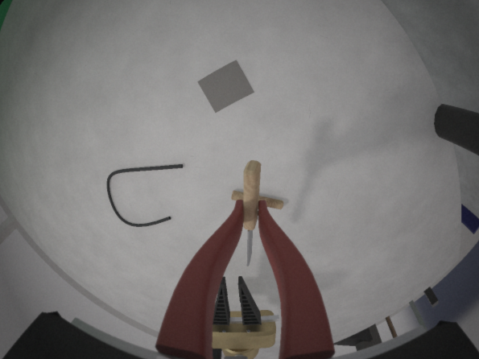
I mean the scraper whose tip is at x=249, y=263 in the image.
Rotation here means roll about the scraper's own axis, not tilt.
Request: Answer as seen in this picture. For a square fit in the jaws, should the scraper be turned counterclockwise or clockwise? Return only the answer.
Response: Counterclockwise
